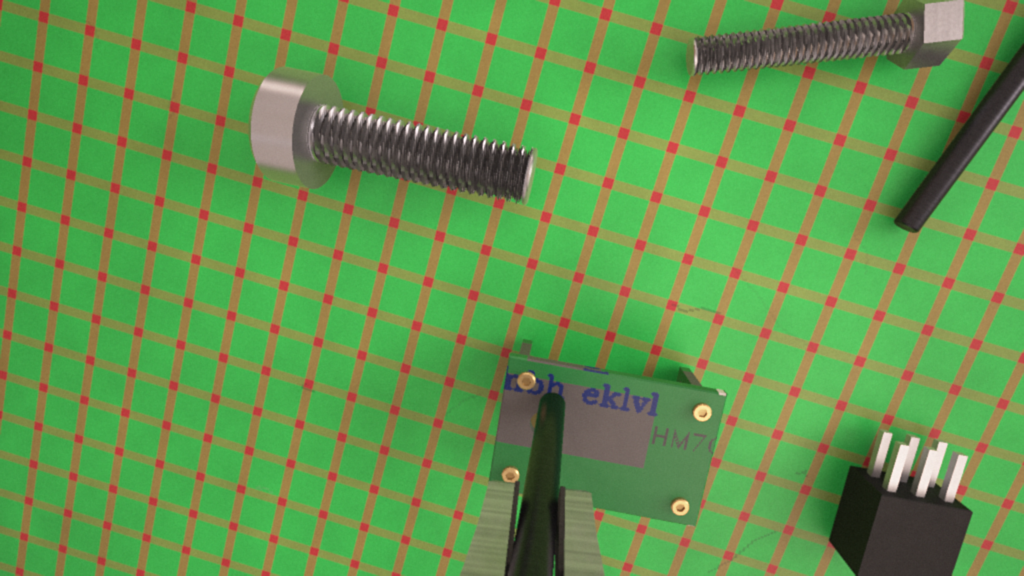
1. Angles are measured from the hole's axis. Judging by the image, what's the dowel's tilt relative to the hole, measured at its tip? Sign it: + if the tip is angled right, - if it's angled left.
2°
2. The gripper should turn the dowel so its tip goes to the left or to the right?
So the tip goes to the left.
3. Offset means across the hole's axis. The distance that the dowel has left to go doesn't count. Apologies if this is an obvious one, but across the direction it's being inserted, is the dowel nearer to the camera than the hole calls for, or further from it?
nearer
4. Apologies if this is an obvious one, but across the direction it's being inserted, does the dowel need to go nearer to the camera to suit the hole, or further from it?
further
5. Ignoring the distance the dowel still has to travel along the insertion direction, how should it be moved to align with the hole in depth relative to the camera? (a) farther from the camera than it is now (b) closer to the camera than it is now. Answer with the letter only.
a
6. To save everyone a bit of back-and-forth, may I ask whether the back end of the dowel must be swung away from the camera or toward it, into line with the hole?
Toward
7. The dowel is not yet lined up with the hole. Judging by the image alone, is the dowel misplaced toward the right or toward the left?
Toward the right
